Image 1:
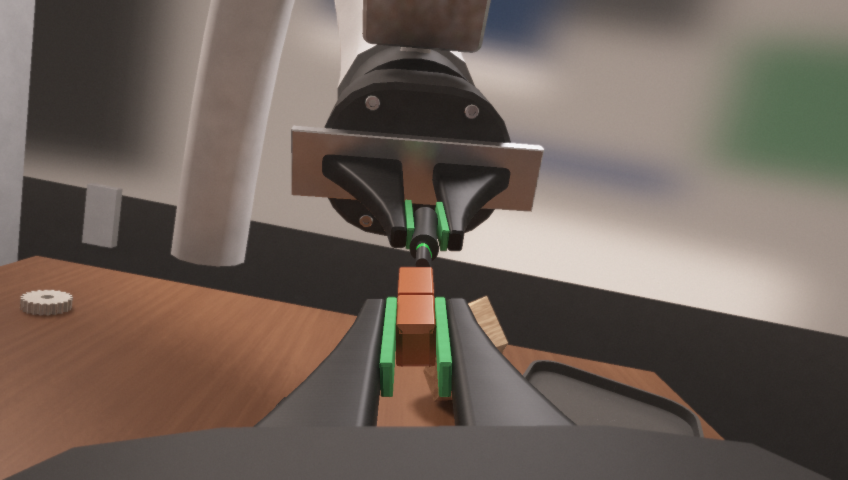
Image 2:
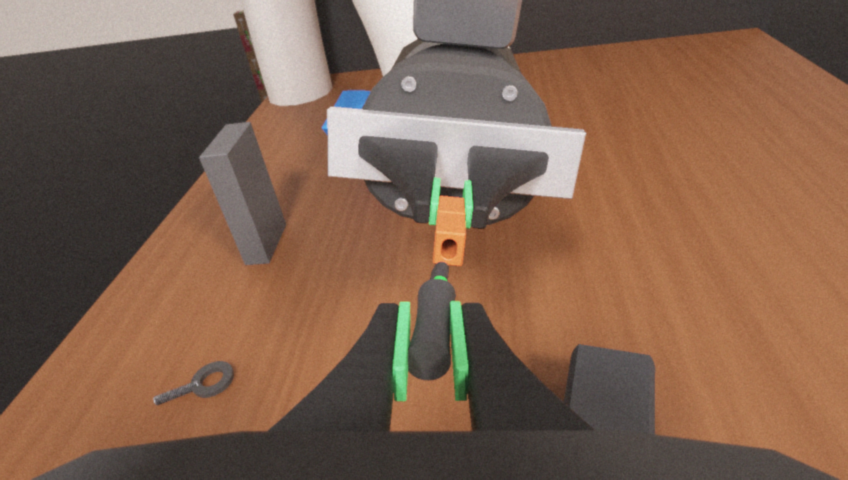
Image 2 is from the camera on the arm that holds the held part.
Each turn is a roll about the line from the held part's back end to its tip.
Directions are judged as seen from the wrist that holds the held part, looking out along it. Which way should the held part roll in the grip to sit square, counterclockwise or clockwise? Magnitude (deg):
27° counterclockwise

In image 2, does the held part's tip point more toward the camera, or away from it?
away
